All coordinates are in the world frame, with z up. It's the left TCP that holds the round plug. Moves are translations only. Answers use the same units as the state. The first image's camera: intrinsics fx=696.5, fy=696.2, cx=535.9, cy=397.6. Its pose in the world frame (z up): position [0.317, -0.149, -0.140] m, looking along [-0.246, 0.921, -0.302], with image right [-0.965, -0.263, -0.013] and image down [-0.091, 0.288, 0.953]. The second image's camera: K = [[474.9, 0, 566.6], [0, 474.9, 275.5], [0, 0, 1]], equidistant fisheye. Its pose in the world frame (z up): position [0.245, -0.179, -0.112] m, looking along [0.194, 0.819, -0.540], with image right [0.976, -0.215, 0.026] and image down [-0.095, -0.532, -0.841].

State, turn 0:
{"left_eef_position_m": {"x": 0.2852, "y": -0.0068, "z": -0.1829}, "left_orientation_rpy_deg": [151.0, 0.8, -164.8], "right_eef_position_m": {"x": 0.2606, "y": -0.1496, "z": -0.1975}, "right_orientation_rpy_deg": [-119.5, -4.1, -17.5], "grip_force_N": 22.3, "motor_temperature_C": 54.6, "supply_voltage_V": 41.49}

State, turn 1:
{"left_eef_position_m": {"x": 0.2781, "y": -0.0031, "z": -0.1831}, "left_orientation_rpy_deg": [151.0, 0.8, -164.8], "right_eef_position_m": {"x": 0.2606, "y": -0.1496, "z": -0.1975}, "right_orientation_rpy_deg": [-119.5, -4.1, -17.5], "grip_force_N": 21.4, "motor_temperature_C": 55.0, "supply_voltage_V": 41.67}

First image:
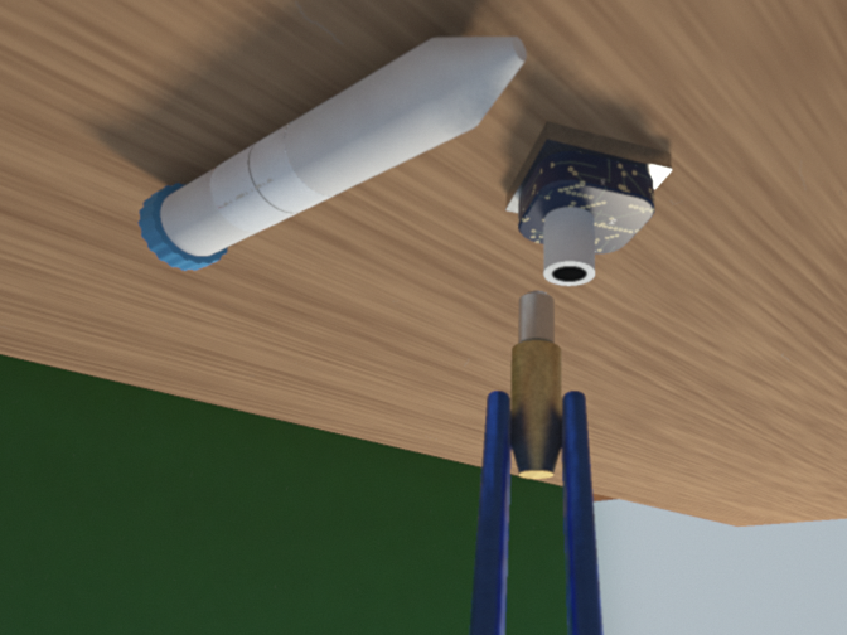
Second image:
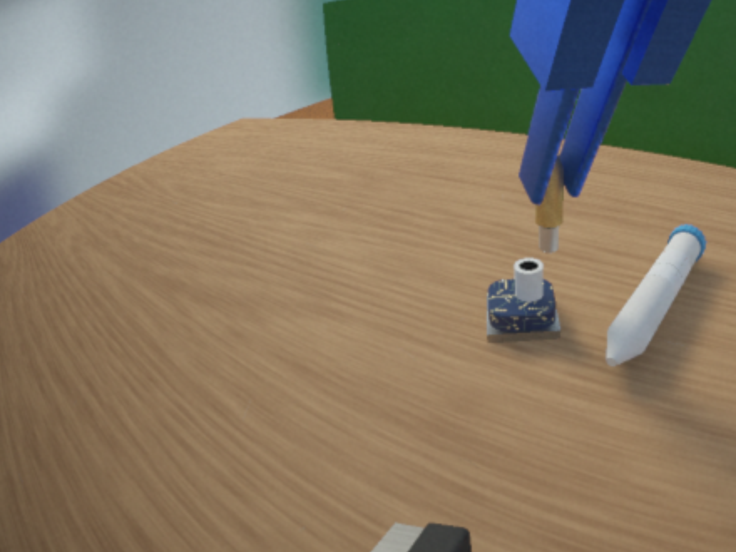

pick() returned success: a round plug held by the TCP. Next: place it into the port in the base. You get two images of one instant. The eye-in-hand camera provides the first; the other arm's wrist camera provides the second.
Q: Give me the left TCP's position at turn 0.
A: {"x": 0.2852, "y": -0.0068, "z": -0.1829}

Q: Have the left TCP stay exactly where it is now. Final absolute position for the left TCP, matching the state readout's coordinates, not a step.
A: {"x": 0.2781, "y": -0.0031, "z": -0.1831}

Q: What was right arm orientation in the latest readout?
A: [-119.5, -4.1, -17.5]
